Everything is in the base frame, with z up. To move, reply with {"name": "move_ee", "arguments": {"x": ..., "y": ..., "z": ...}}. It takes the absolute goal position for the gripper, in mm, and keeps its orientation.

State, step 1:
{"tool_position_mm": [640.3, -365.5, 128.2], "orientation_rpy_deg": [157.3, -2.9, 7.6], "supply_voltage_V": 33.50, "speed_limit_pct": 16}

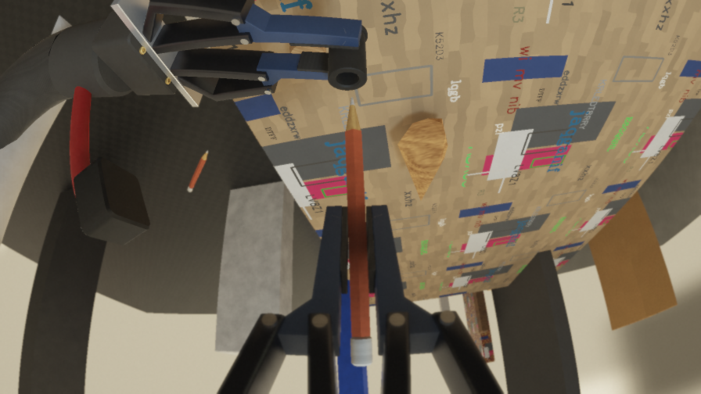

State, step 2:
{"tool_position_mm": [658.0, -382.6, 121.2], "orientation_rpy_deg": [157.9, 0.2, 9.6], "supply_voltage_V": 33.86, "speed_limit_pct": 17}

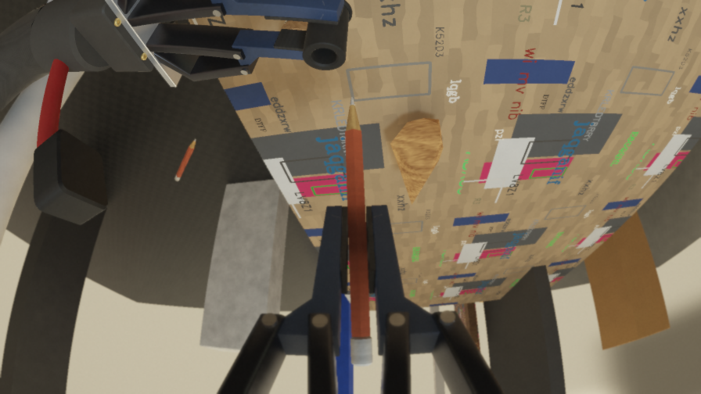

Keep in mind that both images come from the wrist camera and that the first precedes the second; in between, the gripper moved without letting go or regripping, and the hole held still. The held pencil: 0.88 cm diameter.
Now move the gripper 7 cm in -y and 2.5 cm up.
{"name": "move_ee", "arguments": {"x": 658.0, "y": -452.6, "z": 146.2}}
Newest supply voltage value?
33.86 V
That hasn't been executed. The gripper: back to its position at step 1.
{"name": "move_ee", "arguments": {"x": 640.3, "y": -365.5, "z": 128.2}}
